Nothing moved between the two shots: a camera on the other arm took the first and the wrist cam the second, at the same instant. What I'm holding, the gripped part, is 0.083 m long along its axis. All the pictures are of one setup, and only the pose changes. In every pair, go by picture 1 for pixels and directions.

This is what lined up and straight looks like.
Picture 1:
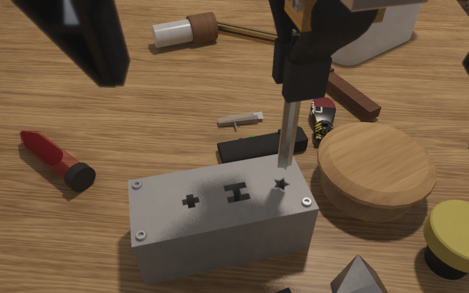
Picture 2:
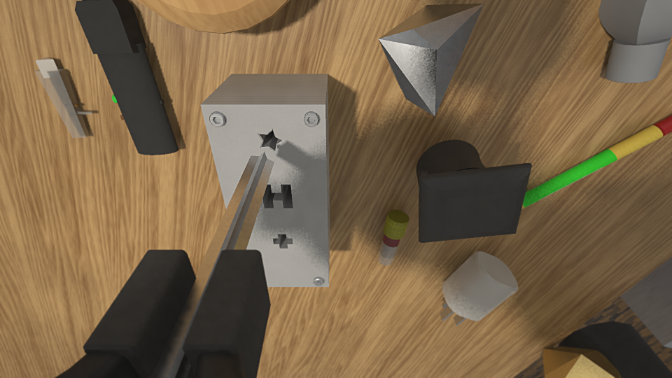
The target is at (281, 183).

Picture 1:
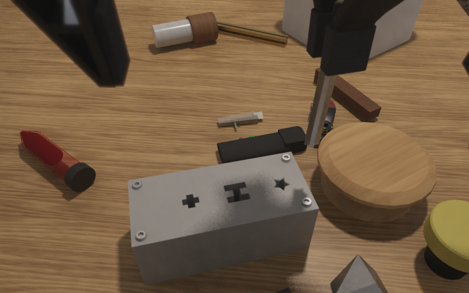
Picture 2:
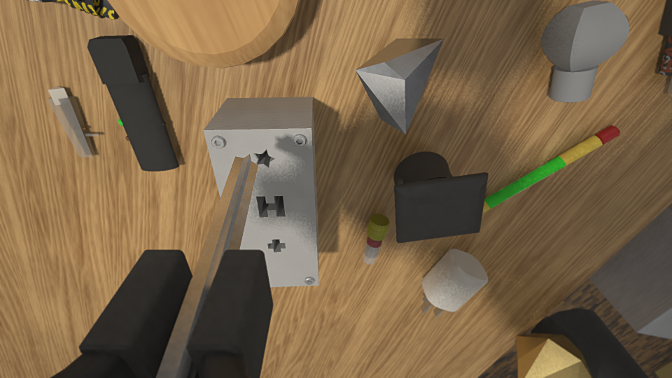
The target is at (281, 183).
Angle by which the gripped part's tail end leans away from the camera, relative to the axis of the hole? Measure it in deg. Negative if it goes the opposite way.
-2
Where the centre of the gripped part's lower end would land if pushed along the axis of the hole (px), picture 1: (304, 178)
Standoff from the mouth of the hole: 30.1 mm

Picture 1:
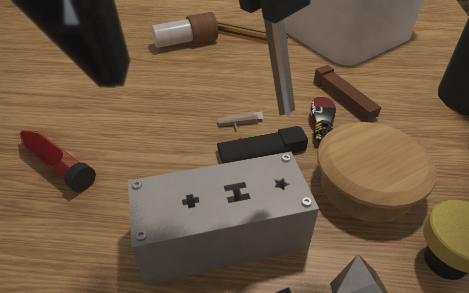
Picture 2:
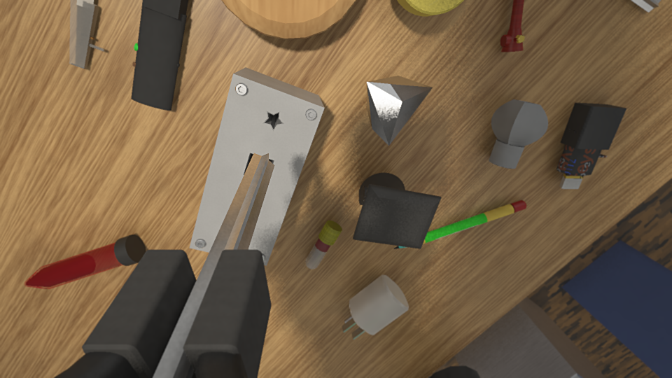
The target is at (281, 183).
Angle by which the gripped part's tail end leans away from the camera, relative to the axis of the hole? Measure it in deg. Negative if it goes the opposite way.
-2
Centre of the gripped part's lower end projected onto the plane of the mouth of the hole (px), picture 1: (277, 184)
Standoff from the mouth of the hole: 56.4 mm

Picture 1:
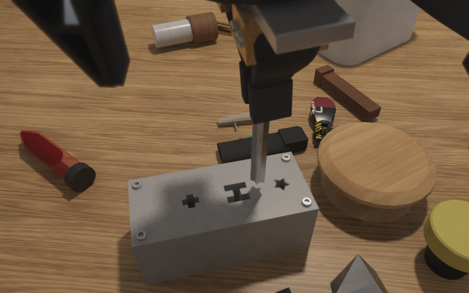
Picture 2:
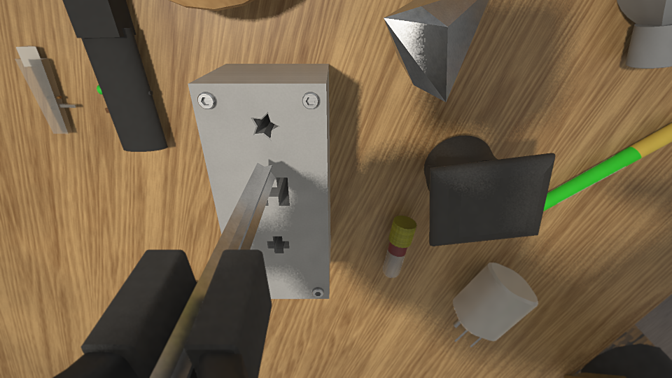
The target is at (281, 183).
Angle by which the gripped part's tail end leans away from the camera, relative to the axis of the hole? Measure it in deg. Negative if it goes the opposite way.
0
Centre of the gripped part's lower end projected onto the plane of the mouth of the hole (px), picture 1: (257, 187)
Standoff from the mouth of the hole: 7.1 mm

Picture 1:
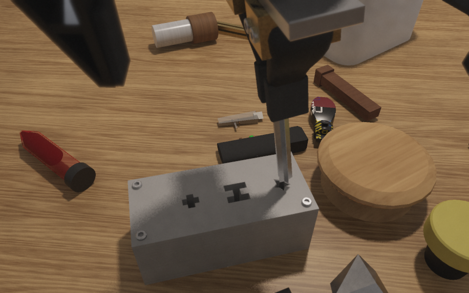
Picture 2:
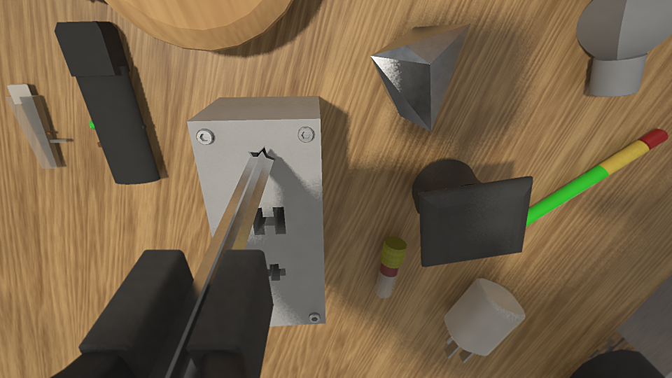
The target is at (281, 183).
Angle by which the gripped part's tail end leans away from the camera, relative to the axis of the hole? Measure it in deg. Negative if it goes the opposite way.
0
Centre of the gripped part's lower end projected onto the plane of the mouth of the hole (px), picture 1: (284, 184)
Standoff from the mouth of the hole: 5.5 mm

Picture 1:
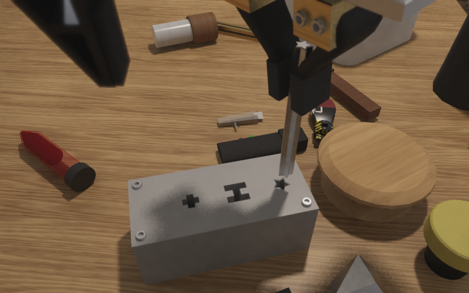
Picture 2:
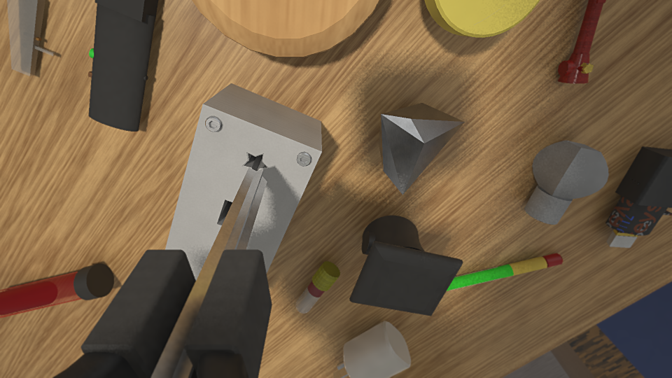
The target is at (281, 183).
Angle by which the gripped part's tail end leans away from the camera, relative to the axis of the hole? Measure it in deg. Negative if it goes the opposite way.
0
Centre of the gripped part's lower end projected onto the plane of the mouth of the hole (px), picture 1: (283, 186)
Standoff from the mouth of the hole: 11.5 mm
